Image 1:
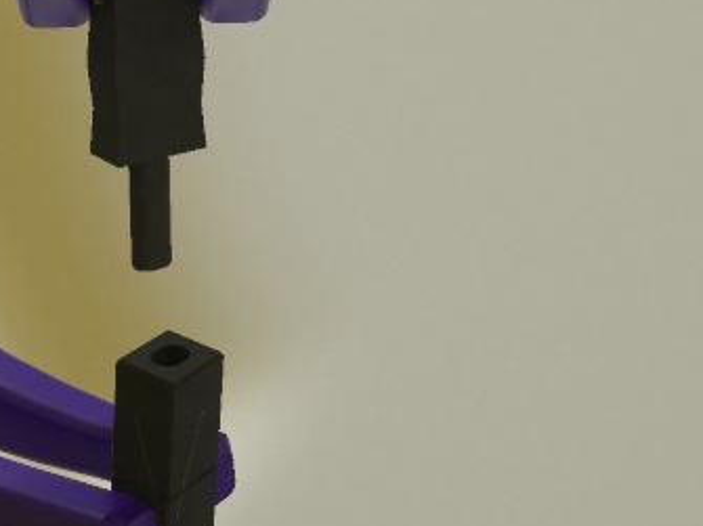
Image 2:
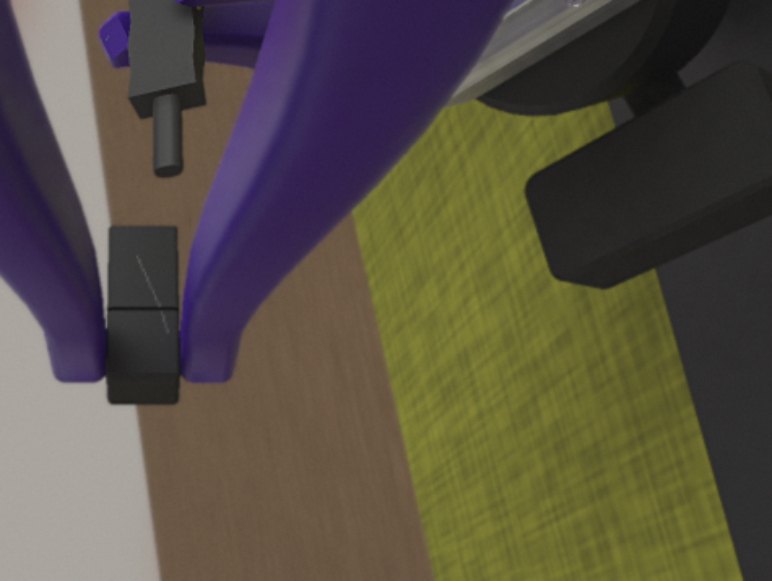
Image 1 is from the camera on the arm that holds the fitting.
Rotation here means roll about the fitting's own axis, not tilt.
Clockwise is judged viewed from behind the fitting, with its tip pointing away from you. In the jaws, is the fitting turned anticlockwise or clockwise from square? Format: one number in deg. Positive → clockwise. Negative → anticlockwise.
-32
